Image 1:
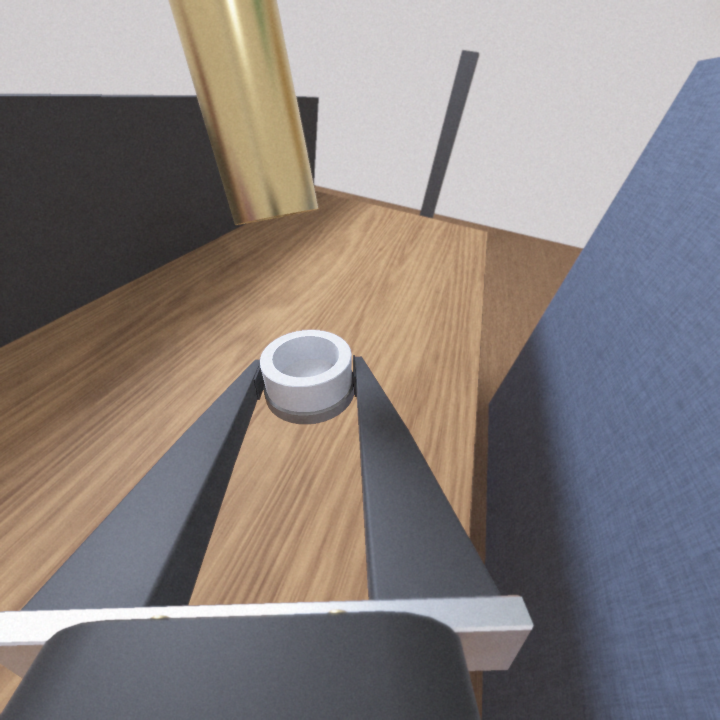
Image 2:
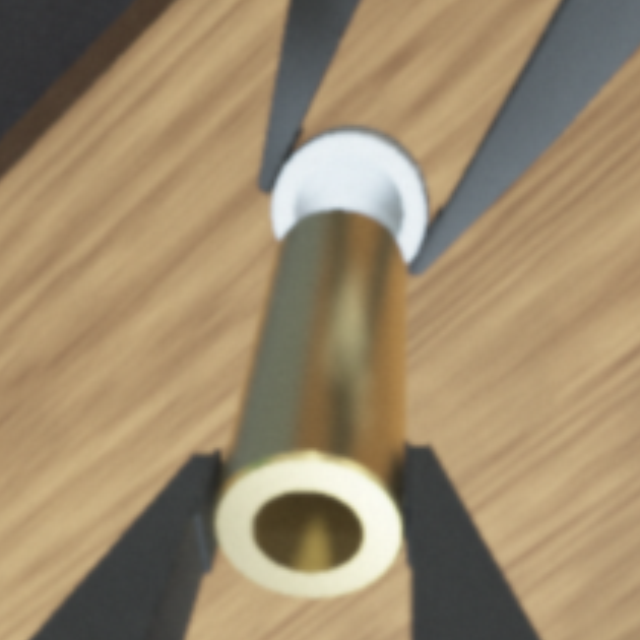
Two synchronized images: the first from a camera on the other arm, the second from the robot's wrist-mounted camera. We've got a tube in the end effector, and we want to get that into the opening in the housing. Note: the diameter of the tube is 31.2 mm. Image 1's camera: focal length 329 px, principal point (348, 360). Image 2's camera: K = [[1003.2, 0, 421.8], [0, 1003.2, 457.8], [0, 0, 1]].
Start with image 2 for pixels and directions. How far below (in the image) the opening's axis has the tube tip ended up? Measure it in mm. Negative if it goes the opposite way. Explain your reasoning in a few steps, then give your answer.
Tip at (340, 270), opening at (348, 213)
Gap along the axis ≈ 62.9 mm
Pushed straight in, it lands at (356, 232)
Its miss has a component of 18.7 px toward the bottom of the picture
Scale that way ≈ 3.52 px/mm
Offset = 18.7 / 3.52 = 5.3 mm
Answer: 5.3

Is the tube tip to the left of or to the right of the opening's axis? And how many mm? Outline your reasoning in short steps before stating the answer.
Tip at (340, 270), opening at (348, 213)
Gap along the axis ≈ 62.9 mm
Pushed straight in, it lands at (356, 232)
Its miss has a component of 7.3 px to the right
Scale that way ≈ 3.45 px/mm
Offset = 7.3 / 3.45 = 2.1 mm
Answer: 2.1 mm right

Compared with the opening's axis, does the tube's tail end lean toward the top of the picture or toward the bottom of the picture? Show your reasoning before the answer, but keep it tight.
Tip at (340, 270)
50 mm back along its center line: (325, 392)
If it were straight, that would be at (319, 318)
The difference has a component of 76.6 px toward the bottom of the picture
At about 5.15 px/mm, that's 76.6 / 5.15 = 14.9 mm
Its tail end leans asin(14.9 / 50) = 17° that way, so its tip points toward the top of the picture
Answer: Down
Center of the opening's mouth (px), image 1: (305, 355)
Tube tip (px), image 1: (277, 216)
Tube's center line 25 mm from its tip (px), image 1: (257, 138)
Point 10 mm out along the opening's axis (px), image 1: (303, 338)
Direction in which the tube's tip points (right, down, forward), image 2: [-0.01, -0.62, 0.79]
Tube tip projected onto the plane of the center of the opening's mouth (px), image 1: (297, 350)
